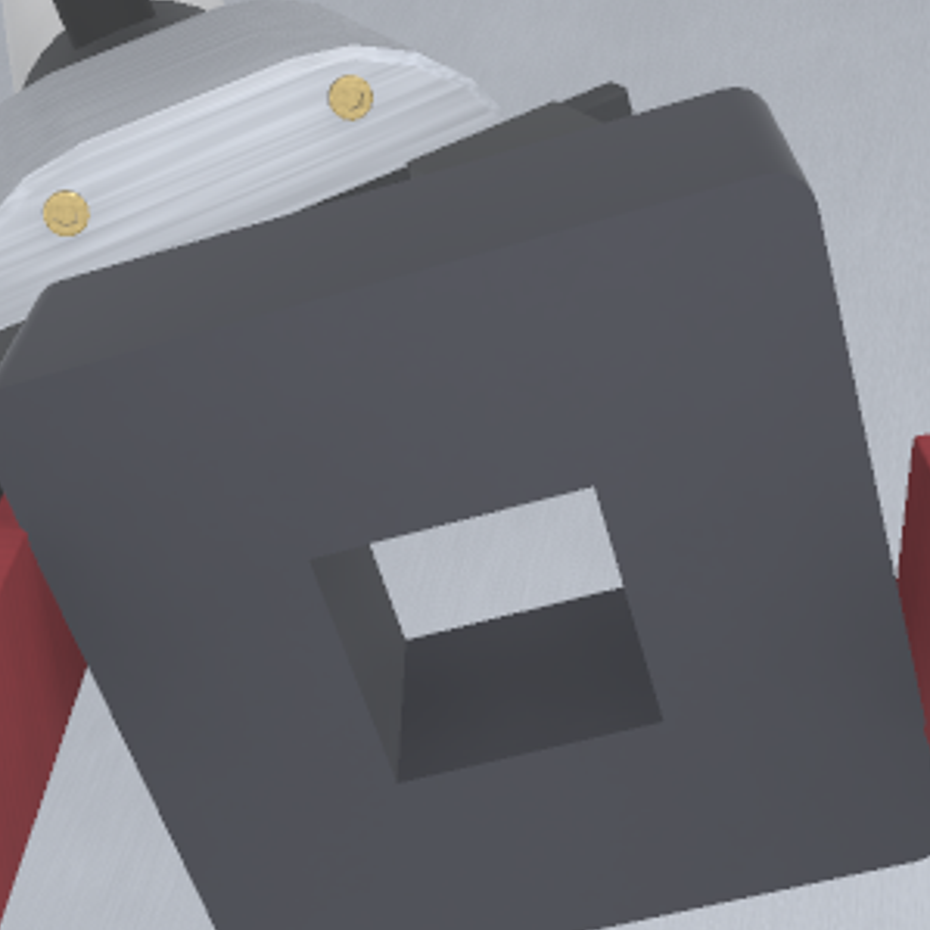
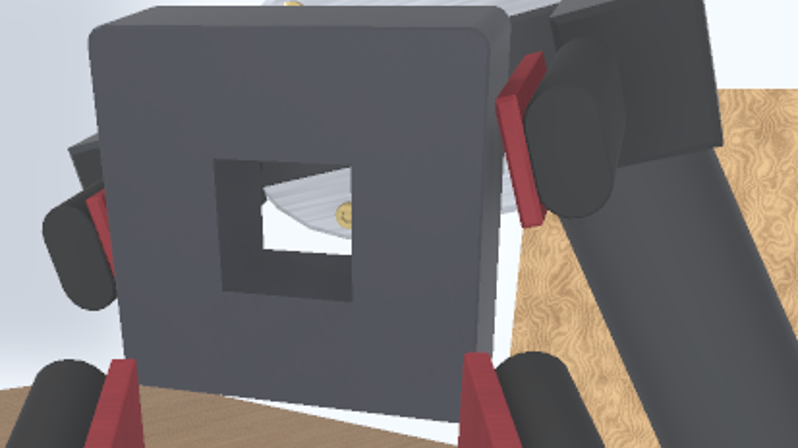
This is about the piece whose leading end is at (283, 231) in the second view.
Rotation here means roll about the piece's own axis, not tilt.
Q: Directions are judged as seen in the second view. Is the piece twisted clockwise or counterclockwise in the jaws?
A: clockwise

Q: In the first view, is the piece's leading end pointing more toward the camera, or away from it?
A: away

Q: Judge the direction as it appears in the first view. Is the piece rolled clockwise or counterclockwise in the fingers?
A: counterclockwise
